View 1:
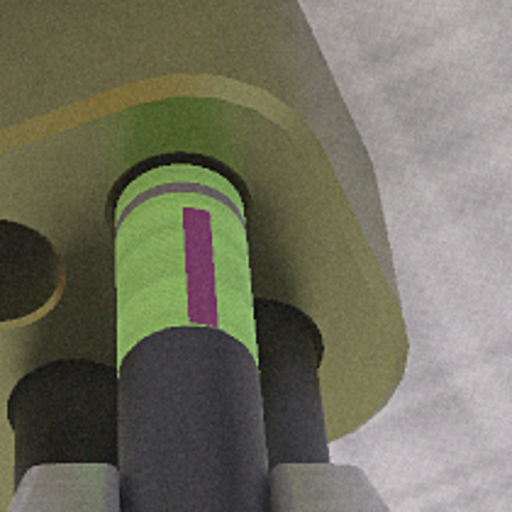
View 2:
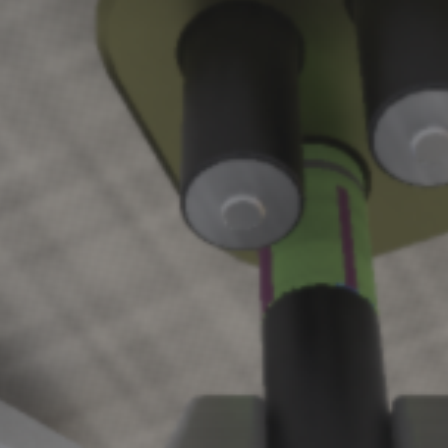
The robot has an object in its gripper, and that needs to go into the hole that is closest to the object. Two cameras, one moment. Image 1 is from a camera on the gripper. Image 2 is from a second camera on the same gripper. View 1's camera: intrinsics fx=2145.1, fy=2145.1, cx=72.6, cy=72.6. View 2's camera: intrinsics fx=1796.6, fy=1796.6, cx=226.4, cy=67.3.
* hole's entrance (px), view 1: [178, 211]
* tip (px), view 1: [179, 213]
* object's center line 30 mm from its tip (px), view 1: [193, 472]
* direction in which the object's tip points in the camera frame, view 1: [0.01, -0.55, 0.83]
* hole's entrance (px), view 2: [310, 183]
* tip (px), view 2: [309, 184]
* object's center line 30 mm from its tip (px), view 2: [326, 407]
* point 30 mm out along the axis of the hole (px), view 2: [323, 403]
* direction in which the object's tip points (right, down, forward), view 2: [-0.01, -0.57, 0.82]
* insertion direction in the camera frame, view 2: [0.00, -0.56, 0.83]
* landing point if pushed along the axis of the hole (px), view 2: [309, 183]
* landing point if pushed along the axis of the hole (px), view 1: [179, 211]

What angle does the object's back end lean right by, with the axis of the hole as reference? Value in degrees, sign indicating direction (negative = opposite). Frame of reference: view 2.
0

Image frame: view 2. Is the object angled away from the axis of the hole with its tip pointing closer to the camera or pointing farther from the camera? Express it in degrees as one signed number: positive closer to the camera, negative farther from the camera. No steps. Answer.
1
